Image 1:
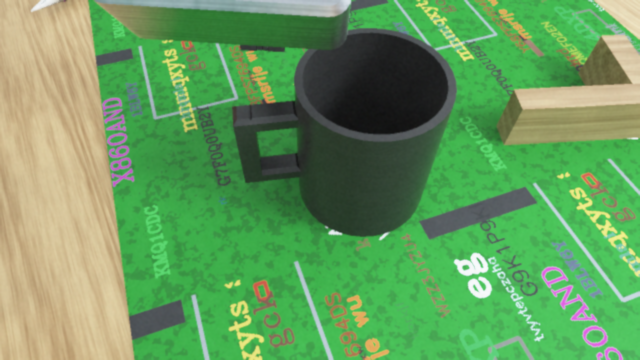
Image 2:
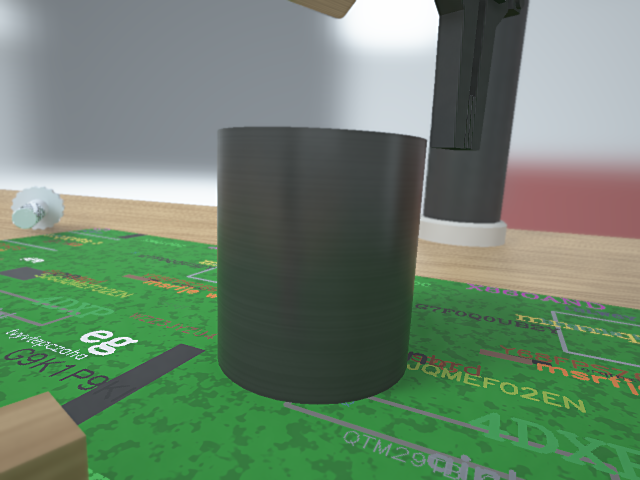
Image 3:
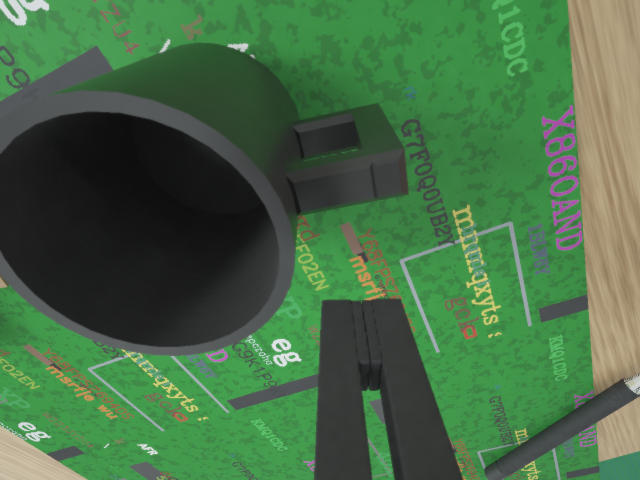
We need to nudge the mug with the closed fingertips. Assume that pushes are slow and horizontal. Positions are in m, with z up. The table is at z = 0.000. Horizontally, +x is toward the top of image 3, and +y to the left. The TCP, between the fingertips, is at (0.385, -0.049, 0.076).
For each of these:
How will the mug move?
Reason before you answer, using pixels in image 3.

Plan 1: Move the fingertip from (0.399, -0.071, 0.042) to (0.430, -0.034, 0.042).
Center of mass: (212, 170)
Path: (421, 203) to (300, 98)
Looking along the push, its line passes 0.037 m right of the center of mass.
Pushing on the right turns it counterclockwise.
Answer: It slides, and turns counterclockwise by about 35° (seen from above).
